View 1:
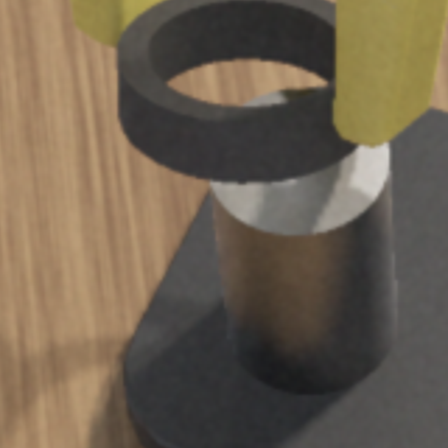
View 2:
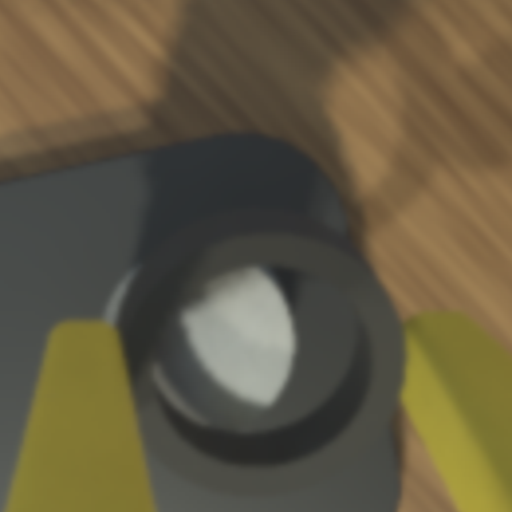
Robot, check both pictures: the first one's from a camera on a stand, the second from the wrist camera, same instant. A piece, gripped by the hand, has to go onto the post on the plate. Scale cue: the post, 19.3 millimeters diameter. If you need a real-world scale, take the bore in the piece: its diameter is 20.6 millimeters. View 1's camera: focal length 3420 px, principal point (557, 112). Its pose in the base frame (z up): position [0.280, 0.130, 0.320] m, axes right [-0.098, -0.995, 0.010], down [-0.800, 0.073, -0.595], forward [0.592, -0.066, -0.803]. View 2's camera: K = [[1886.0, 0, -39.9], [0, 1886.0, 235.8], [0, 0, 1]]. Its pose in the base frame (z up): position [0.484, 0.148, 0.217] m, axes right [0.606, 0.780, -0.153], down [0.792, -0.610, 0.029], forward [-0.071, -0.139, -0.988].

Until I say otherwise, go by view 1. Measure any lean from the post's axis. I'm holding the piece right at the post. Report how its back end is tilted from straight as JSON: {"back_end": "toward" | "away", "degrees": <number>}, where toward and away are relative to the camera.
{"back_end": "away", "degrees": 20}

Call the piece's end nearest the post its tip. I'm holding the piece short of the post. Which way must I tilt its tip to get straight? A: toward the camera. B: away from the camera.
B
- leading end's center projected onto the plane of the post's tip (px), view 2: (251, 332)

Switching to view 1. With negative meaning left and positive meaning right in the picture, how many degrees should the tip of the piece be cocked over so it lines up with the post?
5°

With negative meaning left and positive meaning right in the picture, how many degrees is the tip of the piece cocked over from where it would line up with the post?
-5°
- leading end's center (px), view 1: (247, 113)
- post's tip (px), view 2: (196, 342)
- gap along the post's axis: 5.6 mm
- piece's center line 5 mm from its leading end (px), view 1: (247, 72)
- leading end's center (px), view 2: (251, 337)
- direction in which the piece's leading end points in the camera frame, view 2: [0.00, -0.34, 0.94]
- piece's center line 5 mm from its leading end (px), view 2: (258, 357)

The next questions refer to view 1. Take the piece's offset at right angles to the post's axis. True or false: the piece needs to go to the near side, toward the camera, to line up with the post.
True

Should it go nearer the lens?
Yes
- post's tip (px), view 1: (298, 160)
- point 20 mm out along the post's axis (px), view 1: (288, 45)
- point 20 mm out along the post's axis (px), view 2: (189, 360)
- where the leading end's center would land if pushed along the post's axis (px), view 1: (250, 144)

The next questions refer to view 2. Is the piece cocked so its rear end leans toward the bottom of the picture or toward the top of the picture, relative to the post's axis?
down

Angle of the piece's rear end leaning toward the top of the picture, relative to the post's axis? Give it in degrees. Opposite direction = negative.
-18
